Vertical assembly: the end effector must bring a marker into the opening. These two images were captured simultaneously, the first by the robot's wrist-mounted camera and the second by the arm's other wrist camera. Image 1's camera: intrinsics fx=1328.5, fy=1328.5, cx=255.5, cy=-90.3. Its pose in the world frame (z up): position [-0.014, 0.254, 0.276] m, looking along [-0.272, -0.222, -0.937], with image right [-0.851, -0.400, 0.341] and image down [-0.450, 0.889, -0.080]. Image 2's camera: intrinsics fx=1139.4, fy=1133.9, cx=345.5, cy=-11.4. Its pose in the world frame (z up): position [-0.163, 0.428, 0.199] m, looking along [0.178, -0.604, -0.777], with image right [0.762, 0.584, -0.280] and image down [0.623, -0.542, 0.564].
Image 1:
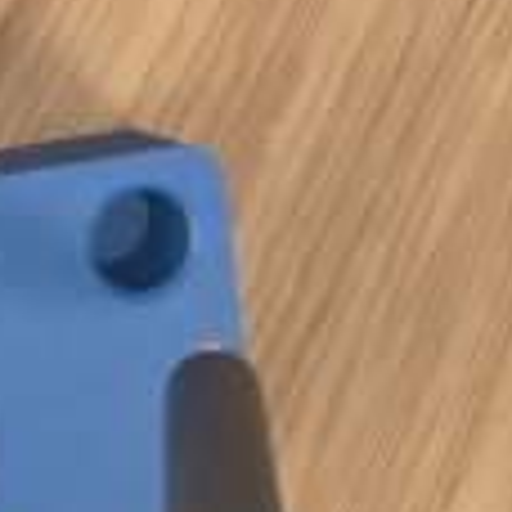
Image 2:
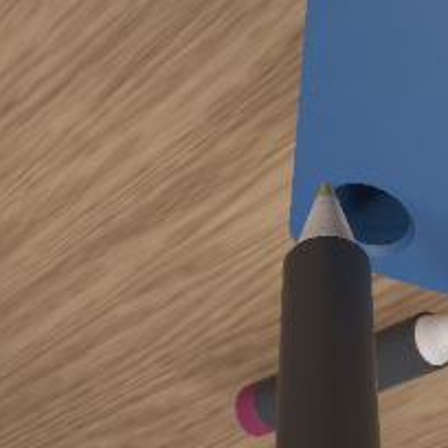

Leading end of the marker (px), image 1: (208, 341)
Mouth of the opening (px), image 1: (145, 241)
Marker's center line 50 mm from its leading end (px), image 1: (221, 485)
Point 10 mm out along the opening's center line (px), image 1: (160, 250)
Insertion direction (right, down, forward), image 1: [-0.34, 0.08, 0.94]
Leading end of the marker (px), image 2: (326, 185)
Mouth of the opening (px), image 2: (364, 220)
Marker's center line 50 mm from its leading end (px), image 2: (327, 395)
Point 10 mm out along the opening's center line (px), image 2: (351, 256)
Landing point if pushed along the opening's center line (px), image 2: (339, 153)
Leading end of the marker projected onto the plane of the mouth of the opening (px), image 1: (192, 329)
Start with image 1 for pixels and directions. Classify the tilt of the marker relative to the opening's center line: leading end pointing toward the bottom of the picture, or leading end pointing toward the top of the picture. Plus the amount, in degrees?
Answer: Up, 9°
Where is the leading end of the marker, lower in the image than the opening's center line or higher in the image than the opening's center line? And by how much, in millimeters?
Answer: Lower, 16.2 mm
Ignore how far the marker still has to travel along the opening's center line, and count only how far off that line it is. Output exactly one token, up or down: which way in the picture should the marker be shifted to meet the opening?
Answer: up
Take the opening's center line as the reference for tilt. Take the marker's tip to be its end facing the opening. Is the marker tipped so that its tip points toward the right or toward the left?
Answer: Its tip points toward the right.
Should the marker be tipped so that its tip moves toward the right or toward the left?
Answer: Its tip should move toward the left.
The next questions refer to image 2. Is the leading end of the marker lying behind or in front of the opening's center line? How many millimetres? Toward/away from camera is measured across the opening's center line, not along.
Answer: In front, 15.8 mm
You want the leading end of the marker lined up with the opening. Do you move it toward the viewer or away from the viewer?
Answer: Away
